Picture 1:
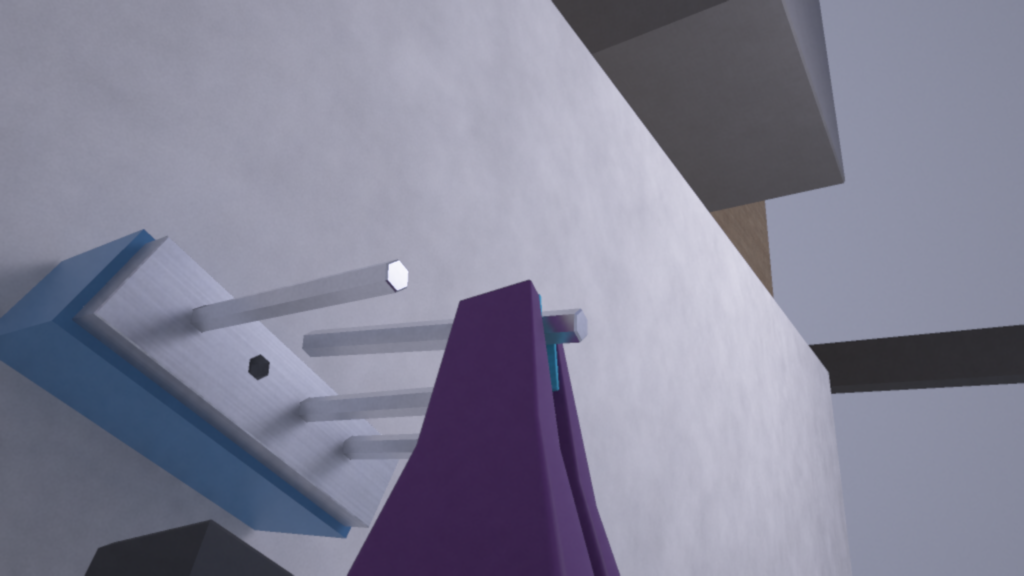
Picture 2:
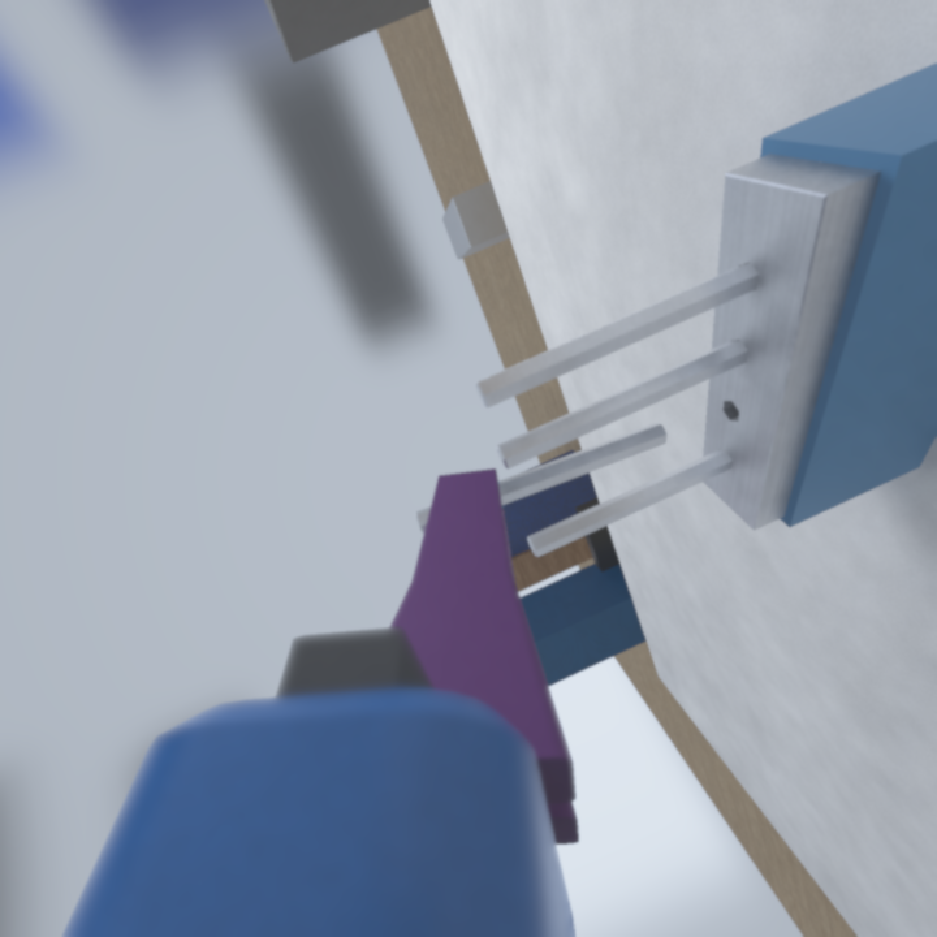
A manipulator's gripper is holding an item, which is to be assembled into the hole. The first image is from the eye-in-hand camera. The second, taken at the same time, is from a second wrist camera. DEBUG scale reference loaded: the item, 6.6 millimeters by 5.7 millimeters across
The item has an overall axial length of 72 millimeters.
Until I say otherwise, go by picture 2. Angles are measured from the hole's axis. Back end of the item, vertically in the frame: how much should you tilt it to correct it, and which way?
4°, down
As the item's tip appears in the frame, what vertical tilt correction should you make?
Tip tilted up
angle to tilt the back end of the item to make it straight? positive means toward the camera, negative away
-4°
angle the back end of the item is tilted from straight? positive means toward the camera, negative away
+4°
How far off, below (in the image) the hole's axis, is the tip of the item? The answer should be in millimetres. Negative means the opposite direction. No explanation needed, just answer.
-2.4
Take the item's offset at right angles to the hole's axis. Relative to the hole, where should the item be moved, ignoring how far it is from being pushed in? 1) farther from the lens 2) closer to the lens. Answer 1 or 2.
2
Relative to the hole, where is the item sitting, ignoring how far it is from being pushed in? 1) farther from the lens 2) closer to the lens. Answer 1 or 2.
1
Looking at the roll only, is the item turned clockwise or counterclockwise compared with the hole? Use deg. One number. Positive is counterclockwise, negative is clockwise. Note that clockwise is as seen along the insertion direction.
1
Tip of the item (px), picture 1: (310, 343)
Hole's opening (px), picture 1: (259, 367)
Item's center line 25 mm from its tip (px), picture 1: (390, 338)
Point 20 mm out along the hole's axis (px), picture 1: (310, 360)
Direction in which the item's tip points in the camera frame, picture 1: [-0.87, 0.09, 0.49]
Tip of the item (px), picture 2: (661, 432)
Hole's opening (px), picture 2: (731, 410)
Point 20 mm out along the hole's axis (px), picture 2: (664, 440)
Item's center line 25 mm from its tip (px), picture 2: (579, 463)
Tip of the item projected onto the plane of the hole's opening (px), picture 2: (719, 406)
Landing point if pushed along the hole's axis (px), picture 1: (264, 351)
